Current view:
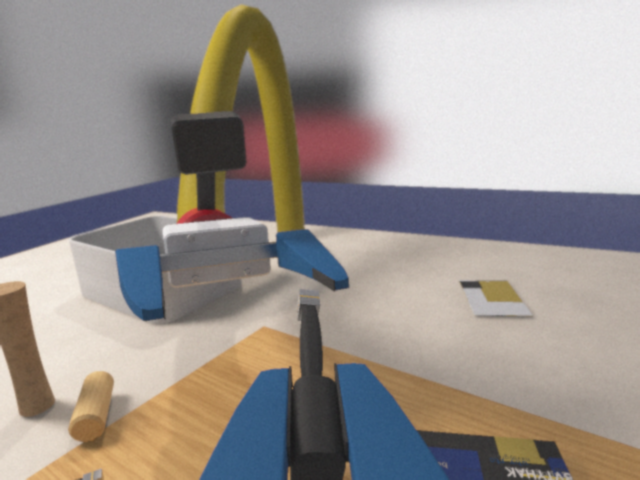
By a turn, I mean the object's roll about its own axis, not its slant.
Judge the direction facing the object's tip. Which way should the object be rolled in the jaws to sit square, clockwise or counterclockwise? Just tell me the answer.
clockwise
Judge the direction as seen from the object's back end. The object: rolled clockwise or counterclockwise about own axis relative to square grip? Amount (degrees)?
11° clockwise
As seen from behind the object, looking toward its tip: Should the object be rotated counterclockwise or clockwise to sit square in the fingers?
counterclockwise
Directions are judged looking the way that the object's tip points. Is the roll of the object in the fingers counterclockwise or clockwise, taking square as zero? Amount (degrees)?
11° clockwise
